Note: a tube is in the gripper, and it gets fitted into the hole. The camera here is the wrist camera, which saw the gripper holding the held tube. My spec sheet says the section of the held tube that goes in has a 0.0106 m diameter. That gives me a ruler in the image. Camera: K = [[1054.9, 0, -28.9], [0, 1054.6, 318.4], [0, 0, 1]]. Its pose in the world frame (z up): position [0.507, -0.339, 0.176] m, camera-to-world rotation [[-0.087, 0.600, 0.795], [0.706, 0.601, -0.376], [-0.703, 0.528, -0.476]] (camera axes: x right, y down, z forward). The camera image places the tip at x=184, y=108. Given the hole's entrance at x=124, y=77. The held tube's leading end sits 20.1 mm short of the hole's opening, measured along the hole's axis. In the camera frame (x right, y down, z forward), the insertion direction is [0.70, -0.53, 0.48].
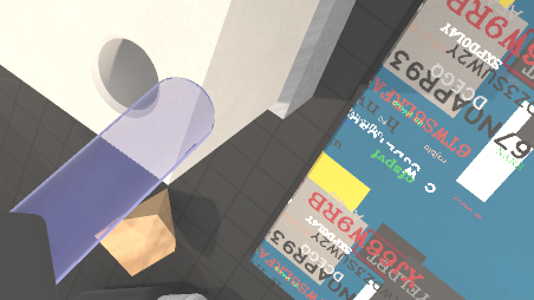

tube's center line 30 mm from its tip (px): x=68, y=214
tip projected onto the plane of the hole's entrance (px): x=264, y=51
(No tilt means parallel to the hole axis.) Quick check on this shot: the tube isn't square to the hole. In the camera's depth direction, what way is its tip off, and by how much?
Away from the camera, 6°
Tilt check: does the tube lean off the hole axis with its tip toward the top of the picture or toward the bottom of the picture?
up
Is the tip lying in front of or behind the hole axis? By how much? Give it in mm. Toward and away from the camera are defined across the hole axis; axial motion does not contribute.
in front, 29.1 mm
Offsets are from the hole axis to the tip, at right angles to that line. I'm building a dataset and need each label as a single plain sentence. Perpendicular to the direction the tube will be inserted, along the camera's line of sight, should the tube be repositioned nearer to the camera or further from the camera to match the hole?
It should be repositioned further from the camera.
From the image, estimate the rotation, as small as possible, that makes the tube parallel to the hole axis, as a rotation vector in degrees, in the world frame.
[7, 3, 0]
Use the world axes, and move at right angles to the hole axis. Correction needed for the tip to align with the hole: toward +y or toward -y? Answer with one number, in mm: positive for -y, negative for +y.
23.0
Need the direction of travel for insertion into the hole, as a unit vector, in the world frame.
[0.00, 0.00, -1.00]
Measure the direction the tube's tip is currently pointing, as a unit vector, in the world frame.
[0.05, -0.12, -0.99]
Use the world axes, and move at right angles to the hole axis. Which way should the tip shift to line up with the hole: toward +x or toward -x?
+x
